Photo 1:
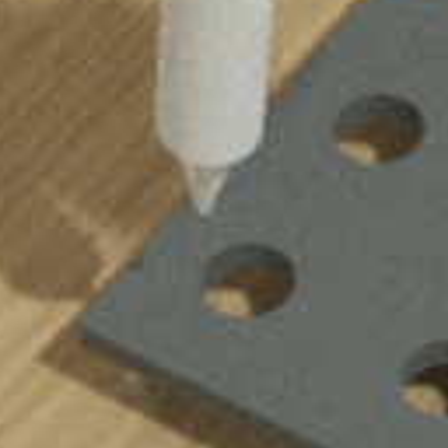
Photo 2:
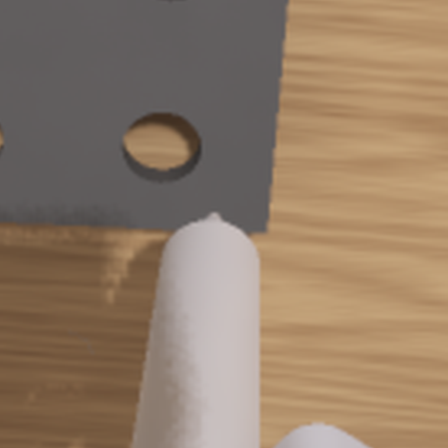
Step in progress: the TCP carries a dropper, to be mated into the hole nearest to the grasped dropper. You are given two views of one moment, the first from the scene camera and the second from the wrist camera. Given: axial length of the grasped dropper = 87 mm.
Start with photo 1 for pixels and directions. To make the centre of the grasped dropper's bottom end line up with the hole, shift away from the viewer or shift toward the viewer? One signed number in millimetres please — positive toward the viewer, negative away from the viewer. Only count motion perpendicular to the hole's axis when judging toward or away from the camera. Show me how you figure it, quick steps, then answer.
Photo 1: tip at [202, 208], hole at [248, 279]
Photo 2: tip at [213, 218], hole at [162, 148]
Let g be the gap along the axis, d the offset away from photo 1's camera, and s the offset to the right in photo 1
s ≈ -5.2 mm
In photo 1 it looks 10.7 mm out along the axis: 0.63 g + 0.77 d + 0.01 s = 10.7
In photo 2 it looks 8.4 mm across the axis (right is positive): -0.79 d - 0.62 s = 8.4
Solving: g = 25.1 mm, d = -6.6 mm
=> -6.6
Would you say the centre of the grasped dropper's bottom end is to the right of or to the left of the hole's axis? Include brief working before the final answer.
Tip at [202, 208], hole at [248, 279]
Gap along the axis ≈ 24.9 mm
Pushed straight in, it lands at [217, 318]
Its miss has a component of 35.9 px to the left
Scale that way ≈ 6.87 px/mm
Offset = 35.9 / 6.87 = 5.2 mm
=> left
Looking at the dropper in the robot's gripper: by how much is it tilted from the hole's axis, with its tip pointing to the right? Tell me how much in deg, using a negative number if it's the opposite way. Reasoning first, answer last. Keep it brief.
Tip at [202, 208]
30 mm back along its center line: [212, 66]
If it were straight, that would be at [184, 64]
The difference has a component of 28.3 px to the right
At about 7.49 px/mm, that's 28.3 / 7.49 = 3.8 mm
Its rear end leans asin(3.8 / 30) = 7° that way, so its tip points to the left
=> -7
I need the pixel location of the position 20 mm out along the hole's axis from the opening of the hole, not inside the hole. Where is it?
[238, 191]
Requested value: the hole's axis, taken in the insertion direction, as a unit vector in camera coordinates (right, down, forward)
[-0.05, 0.56, 0.83]
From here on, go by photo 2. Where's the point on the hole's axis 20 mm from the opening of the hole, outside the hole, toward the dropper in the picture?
[161, 202]
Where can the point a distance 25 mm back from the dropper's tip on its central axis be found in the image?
[208, 286]
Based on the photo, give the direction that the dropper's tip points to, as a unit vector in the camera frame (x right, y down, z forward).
[0.06, -0.29, 0.95]
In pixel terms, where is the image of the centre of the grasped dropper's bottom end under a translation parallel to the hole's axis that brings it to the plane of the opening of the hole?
[210, 148]
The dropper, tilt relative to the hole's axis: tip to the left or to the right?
right
